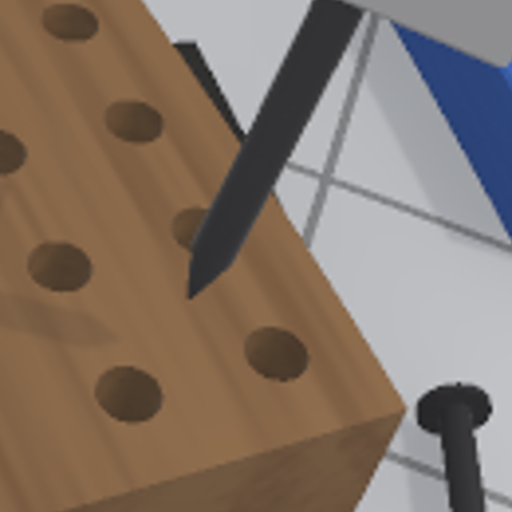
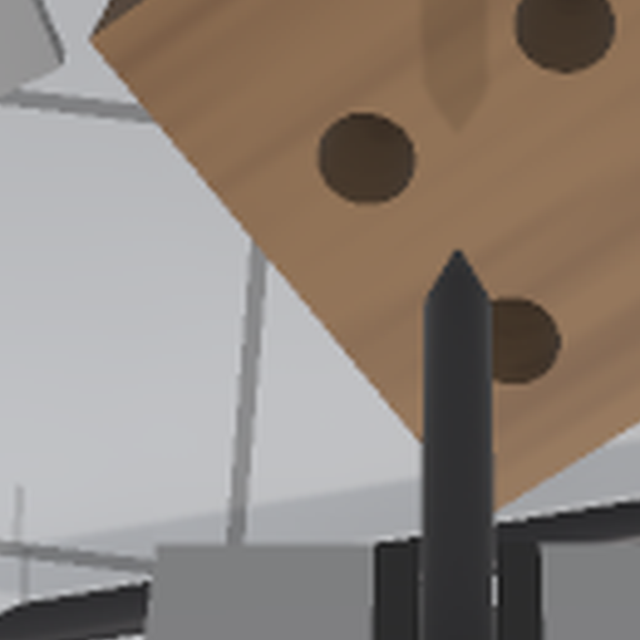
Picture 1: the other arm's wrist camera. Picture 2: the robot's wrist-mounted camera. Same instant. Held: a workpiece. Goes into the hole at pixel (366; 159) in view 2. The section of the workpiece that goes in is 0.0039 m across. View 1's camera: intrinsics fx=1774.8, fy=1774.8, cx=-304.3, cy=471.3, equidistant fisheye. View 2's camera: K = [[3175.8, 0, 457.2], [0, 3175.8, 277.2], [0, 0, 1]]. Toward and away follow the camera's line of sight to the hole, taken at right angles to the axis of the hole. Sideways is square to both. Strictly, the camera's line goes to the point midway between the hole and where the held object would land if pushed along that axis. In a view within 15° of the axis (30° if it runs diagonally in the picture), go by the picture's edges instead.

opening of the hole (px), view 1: (128, 394)
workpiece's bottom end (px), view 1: (189, 297)
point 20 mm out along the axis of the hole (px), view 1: (173, 243)
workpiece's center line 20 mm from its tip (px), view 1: (275, 131)
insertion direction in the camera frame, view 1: [0.02, 0.55, 0.83]
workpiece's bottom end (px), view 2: (457, 253)
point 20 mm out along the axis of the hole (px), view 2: (326, 296)
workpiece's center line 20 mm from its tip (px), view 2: (457, 449)
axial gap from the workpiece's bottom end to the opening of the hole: 7 mm
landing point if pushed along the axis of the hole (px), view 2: (467, 204)
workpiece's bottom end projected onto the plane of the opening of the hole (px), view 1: (172, 349)
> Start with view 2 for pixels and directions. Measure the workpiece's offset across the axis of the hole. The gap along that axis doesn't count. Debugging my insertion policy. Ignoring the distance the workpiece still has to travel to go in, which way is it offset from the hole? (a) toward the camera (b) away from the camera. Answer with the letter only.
b
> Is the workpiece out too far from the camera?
Yes
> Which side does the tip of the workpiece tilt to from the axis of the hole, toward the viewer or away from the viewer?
toward
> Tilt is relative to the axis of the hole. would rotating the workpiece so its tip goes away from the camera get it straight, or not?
yes
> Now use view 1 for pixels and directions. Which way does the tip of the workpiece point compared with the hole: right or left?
Left
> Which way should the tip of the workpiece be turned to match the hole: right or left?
Right
